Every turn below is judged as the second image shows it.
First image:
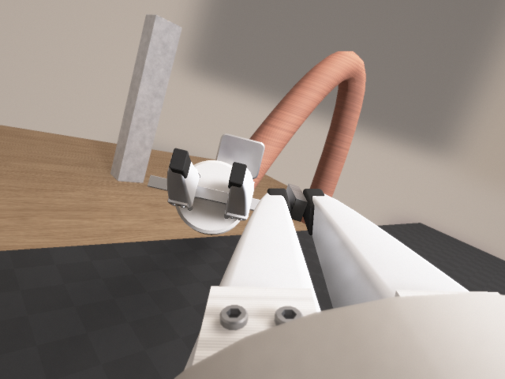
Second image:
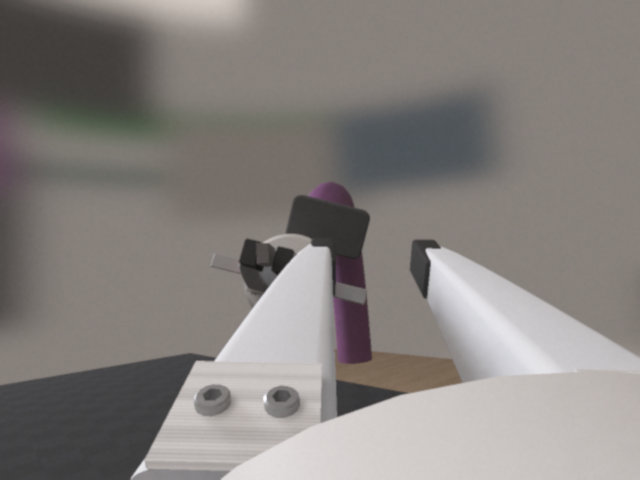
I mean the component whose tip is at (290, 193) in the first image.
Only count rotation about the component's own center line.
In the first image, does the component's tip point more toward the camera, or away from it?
away
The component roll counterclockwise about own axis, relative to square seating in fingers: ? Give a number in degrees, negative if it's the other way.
18
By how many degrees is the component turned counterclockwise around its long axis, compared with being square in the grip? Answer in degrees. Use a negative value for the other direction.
18
